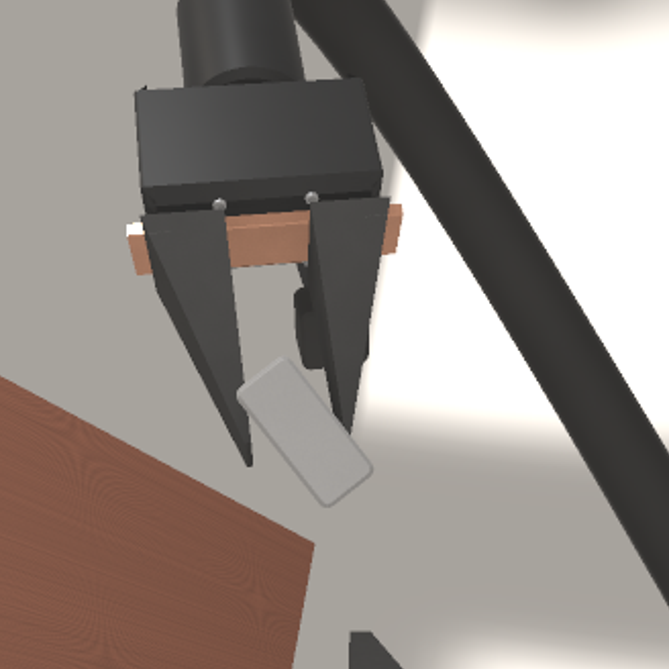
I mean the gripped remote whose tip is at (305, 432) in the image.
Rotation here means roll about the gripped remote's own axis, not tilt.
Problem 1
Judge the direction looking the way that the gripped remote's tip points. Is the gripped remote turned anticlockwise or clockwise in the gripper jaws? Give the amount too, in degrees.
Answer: Clockwise, 32°
